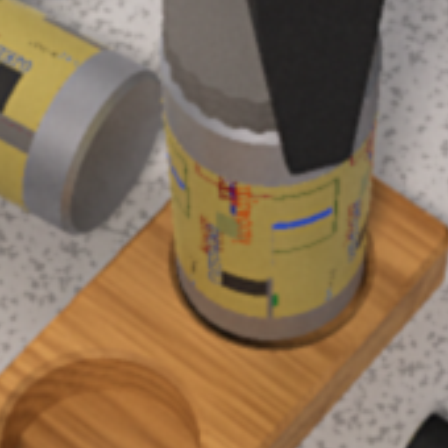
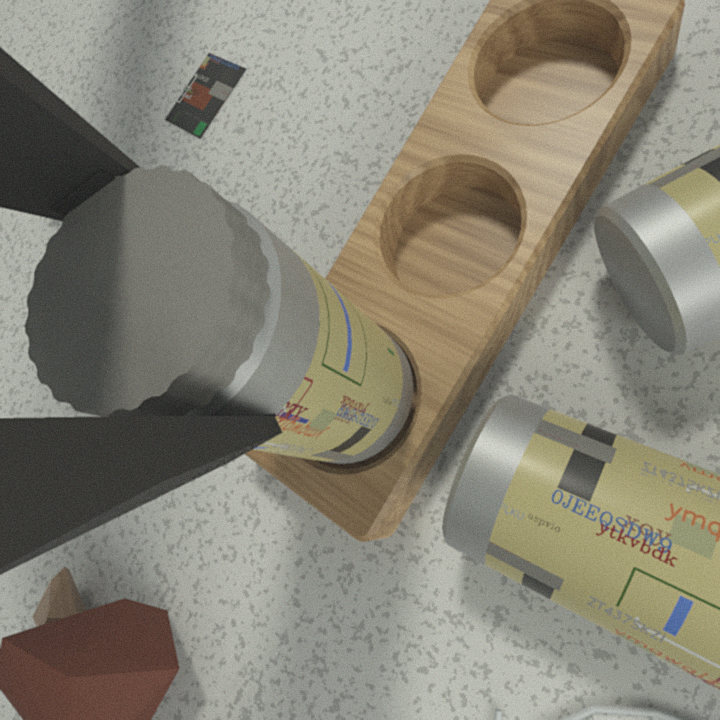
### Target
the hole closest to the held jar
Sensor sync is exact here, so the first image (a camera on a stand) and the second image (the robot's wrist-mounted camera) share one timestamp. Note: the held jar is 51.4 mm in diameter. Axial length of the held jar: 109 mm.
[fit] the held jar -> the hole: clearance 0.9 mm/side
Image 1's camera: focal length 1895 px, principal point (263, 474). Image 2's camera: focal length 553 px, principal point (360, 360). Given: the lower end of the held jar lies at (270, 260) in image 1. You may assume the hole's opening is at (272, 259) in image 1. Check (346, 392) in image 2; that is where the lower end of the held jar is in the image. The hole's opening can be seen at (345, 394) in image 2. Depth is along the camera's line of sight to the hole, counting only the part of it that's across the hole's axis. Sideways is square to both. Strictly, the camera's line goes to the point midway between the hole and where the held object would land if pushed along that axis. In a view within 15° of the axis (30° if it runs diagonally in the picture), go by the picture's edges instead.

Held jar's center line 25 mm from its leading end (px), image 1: (270, 212)
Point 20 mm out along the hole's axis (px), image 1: (273, 220)
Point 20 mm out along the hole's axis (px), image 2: (322, 384)
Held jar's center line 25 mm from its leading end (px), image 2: (317, 378)
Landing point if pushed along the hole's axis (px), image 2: (346, 392)
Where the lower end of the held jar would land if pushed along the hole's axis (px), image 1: (270, 261)

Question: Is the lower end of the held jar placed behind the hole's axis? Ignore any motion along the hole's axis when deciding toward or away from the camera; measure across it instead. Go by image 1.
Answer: No

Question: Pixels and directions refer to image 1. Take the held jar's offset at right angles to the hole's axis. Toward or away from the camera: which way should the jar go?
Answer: Away from the camera
